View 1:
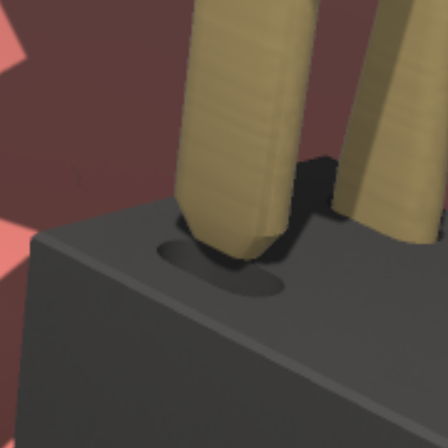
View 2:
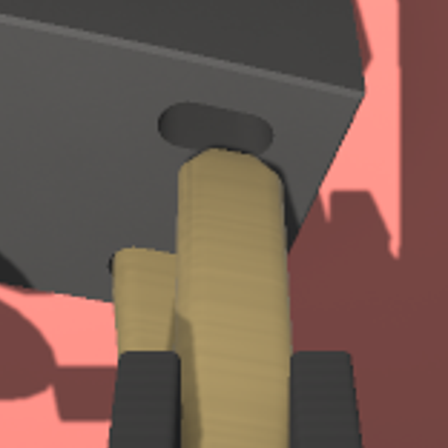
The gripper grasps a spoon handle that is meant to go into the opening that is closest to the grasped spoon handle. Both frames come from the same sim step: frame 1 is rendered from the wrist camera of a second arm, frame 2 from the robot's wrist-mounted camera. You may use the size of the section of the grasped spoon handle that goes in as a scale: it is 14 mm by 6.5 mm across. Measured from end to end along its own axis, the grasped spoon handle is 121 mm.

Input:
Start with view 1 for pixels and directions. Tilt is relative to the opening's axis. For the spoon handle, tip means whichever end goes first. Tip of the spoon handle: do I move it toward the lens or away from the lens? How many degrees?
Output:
Toward the lens, 3°

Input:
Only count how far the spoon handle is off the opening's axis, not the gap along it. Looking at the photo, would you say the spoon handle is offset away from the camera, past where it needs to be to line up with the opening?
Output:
Yes

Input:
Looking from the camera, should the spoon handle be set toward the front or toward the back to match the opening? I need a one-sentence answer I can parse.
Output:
It should be set toward the front.
